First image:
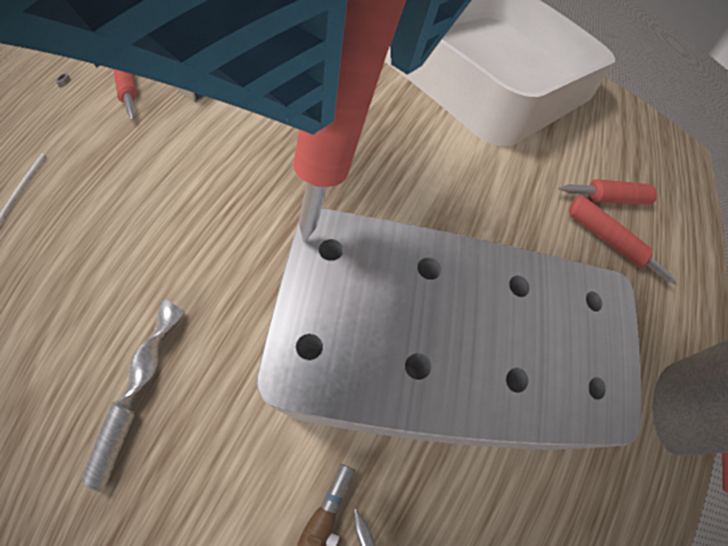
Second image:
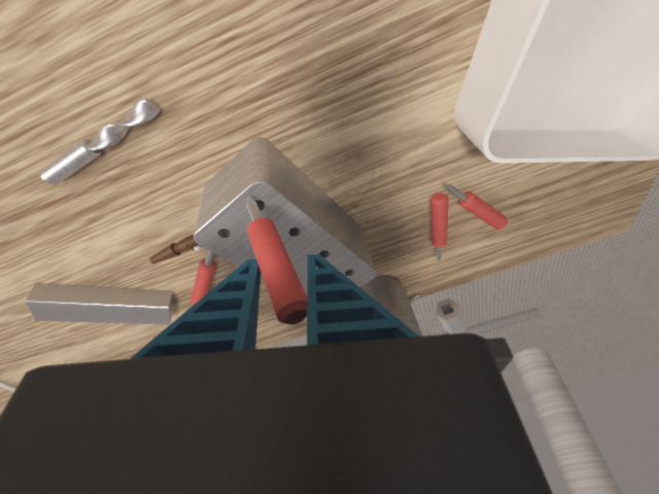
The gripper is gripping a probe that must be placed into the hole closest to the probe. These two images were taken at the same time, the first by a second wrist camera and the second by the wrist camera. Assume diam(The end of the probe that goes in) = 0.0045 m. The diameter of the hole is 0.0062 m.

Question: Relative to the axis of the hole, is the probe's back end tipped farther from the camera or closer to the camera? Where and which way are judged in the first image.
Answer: farther

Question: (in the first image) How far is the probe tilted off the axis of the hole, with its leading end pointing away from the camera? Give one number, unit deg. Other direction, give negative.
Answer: -9.3

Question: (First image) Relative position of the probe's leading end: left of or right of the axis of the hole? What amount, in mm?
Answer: left, 6.5 mm

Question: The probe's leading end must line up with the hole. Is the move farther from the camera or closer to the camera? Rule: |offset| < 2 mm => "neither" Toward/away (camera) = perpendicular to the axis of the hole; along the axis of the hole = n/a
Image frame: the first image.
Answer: closer

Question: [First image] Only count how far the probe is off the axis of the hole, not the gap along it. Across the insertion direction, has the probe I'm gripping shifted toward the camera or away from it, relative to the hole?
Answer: It has shifted away from the camera.

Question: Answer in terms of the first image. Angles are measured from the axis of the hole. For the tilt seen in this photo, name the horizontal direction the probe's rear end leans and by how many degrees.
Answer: Right, 10.7°
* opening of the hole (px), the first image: (330, 249)
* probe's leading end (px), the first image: (304, 241)
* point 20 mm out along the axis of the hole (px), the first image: (332, 203)
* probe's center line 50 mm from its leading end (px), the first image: (351, 50)
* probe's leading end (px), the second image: (248, 196)
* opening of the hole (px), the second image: (258, 205)
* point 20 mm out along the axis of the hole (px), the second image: (258, 234)
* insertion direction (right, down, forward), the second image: [-0.15, -0.71, 0.69]
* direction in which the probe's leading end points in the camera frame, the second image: [-0.38, -0.65, 0.65]
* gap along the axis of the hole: 0.2 mm
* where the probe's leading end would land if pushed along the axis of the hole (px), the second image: (248, 195)
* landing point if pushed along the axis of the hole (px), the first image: (304, 242)
